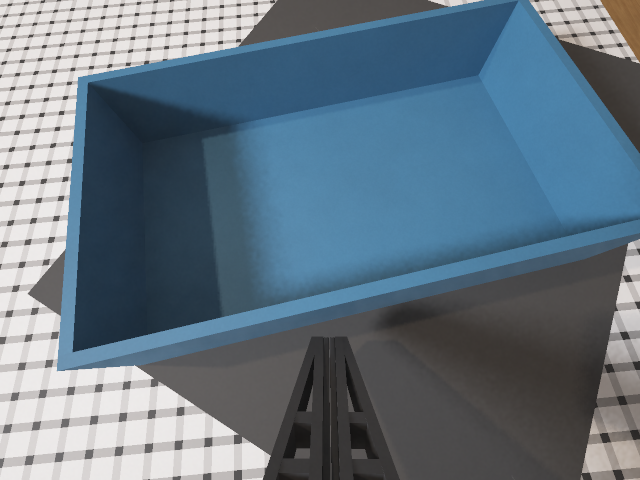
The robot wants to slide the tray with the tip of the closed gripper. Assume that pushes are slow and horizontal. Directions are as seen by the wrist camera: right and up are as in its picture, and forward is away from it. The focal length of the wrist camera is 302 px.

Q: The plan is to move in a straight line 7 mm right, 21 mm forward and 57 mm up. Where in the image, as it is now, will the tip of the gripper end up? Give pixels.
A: [344, 186]

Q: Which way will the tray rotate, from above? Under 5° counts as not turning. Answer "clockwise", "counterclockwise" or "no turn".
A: no turn

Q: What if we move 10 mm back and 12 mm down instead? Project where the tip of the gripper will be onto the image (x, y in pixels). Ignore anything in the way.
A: [330, 398]
